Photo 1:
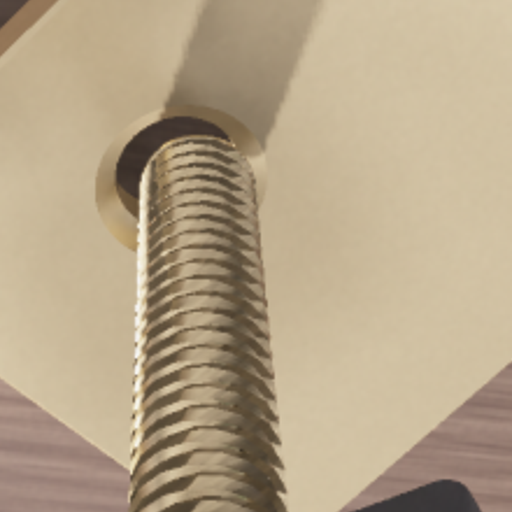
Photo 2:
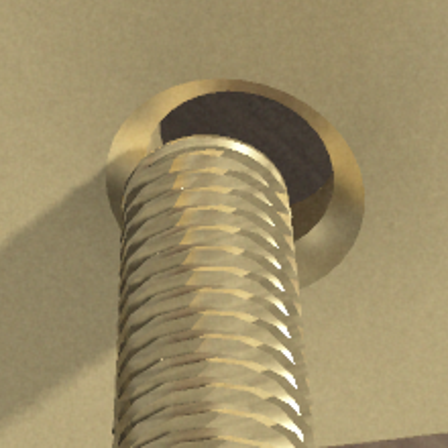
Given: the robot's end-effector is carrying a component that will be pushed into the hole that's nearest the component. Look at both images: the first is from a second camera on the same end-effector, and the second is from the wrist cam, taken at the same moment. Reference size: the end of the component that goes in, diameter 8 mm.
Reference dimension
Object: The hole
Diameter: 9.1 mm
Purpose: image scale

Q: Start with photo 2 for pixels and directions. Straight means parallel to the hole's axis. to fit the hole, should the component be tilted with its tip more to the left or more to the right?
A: right
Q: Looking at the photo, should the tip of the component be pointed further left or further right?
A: It should be pointed further right.
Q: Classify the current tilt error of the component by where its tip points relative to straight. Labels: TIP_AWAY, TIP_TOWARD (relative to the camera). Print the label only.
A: TIP_AWAY
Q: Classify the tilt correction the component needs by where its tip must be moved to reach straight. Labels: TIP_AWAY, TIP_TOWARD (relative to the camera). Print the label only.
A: TIP_TOWARD
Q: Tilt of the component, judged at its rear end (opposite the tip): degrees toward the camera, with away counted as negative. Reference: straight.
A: 2.9°
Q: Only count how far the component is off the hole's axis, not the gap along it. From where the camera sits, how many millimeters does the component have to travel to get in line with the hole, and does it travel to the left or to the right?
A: 1.1 mm, to the right
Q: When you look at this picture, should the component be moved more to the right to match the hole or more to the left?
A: right
